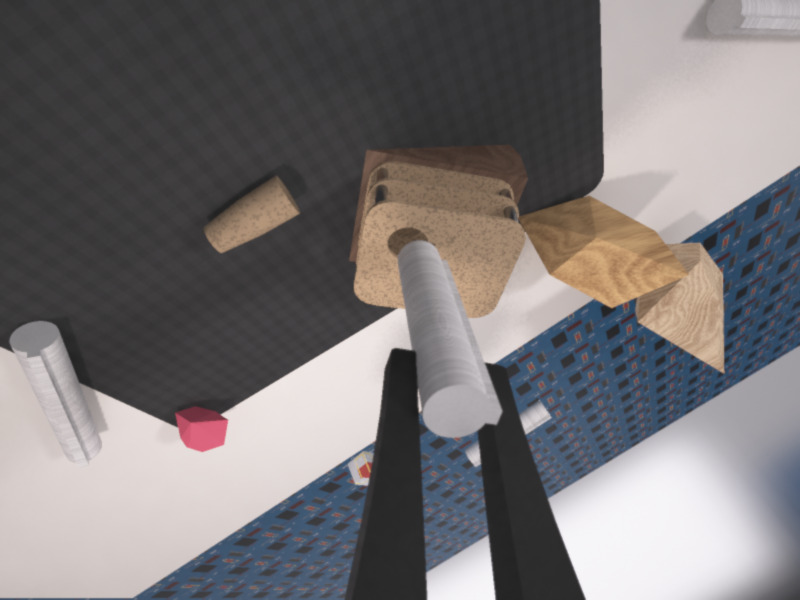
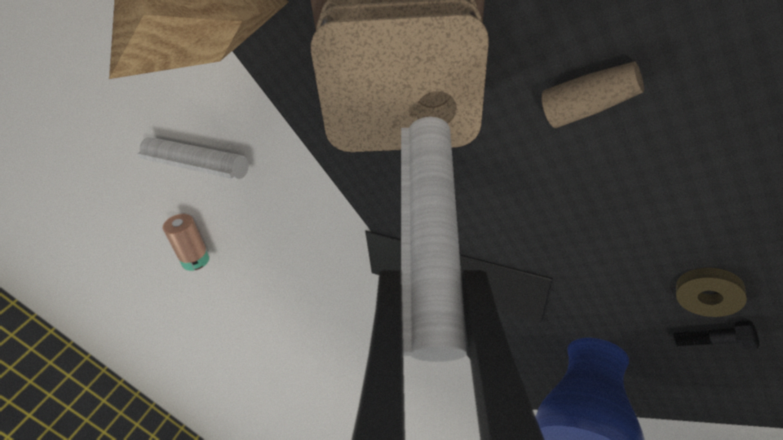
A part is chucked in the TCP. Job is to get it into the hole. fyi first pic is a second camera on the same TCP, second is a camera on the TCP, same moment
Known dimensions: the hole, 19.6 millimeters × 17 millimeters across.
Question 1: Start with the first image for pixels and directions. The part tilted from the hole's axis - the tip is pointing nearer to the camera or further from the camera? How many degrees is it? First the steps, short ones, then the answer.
Tip at (418, 260)
50 mm back along its center line: (435, 328)
If it were straight, that would be at (422, 359)
The difference has a component of 26.3 px nearer to the camera
At about 2.1 px/mm, that's 26.3 / 2.1 = 12.5 mm
Its rear end leans asin(12.5 / 50) = 14° that way, so its tip points further from the camera
Answer: 14° further

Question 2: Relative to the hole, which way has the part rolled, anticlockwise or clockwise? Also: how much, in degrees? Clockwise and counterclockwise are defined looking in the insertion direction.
3° clockwise

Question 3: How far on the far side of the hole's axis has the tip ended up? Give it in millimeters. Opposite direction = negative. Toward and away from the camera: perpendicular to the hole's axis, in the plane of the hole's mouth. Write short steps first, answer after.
The first image: tip at (418, 260), hole at (407, 244)
The second image: tip at (429, 132), hole at (436, 109)
Let g be the gap along the axis, d the offset away from the first image's camera, and s the offset to the right in the first image
s ≈ 4.1 mm
In the first image it looks 6.3 mm out along the axis: 0.61 g + 0.79 d - 0.01 s = 6.3
In the second image it looks 8.0 mm out along the axis: 0.5 g - 0.86 d + 0.08 s = 8.0
Solving: g = 12.5 mm, d = -1.6 mm
Answer: -1.6

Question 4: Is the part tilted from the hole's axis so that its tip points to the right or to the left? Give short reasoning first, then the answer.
Tip at (418, 260)
50 mm back along its center line: (435, 328)
If it were straight, that would be at (422, 359)
The difference has a component of 13.5 px to the right
At about 3.18 px/mm, that's 13.5 / 3.18 = 4.2 mm
Its rear end leans asin(4.2 / 50) = 5° that way, so its tip points to the left
Answer: Left

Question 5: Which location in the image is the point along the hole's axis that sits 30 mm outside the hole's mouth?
(408, 294)

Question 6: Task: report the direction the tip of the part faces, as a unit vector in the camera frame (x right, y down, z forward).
[-0.07, -0.49, 0.87]

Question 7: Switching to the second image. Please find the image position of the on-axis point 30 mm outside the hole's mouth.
(441, 151)

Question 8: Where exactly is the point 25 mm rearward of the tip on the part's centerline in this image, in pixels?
(431, 182)

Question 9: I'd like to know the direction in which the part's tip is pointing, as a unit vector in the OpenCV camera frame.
[0.01, -0.85, 0.52]

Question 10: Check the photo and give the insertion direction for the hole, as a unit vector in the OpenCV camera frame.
[0.00, -0.68, 0.73]

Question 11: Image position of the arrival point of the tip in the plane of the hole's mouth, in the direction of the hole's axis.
(427, 115)

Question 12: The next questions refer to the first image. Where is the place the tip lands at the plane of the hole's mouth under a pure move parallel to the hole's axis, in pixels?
(417, 240)

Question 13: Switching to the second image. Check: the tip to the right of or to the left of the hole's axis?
Left

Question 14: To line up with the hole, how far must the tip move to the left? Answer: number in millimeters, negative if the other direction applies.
-3.9

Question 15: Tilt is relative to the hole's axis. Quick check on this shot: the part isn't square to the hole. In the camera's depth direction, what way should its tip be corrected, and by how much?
Away from the camera, 15°

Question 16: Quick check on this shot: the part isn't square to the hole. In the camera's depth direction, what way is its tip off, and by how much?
Toward the camera, 15°
